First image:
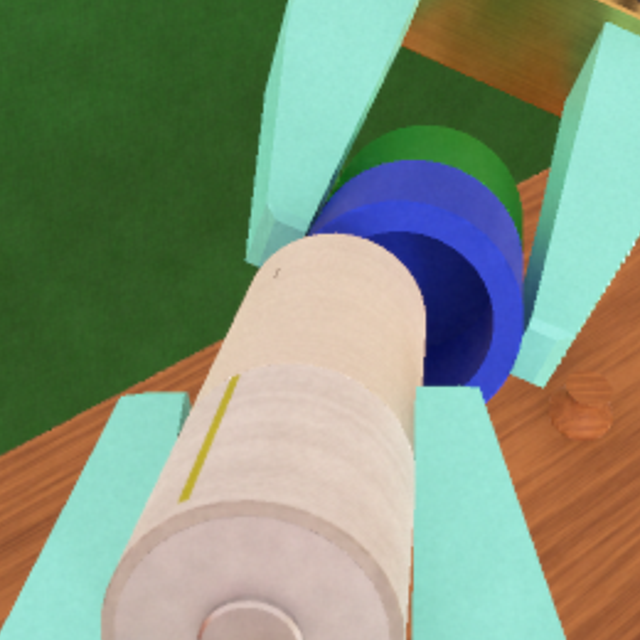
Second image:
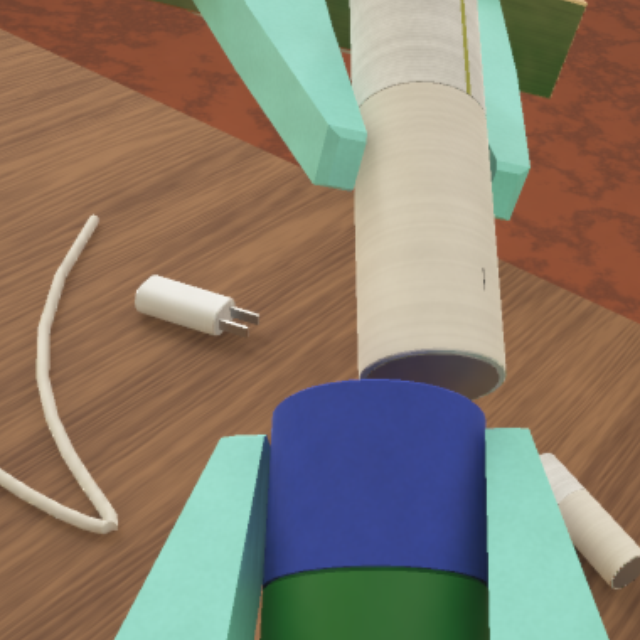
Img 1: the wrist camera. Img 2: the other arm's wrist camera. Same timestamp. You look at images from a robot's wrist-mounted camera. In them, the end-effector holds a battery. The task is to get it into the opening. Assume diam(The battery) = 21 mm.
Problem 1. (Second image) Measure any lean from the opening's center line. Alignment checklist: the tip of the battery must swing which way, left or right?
left
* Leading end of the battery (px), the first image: (335, 320)
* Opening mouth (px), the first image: (401, 321)
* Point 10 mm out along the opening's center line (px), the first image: (394, 349)
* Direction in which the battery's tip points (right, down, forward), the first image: [0.01, -0.35, 0.94]
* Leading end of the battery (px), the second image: (432, 381)
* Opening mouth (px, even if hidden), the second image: (380, 420)
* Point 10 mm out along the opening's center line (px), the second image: (381, 354)
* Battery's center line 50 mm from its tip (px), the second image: (418, 91)
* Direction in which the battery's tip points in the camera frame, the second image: [0.06, 0.94, -0.33]
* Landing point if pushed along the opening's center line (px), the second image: (433, 421)
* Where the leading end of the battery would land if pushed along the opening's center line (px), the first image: (341, 304)
